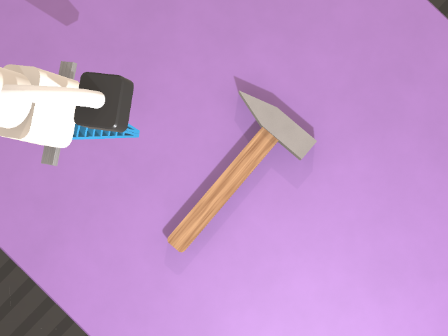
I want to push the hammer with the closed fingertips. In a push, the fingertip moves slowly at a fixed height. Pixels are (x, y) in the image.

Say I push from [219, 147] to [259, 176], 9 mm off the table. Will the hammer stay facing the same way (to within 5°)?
No
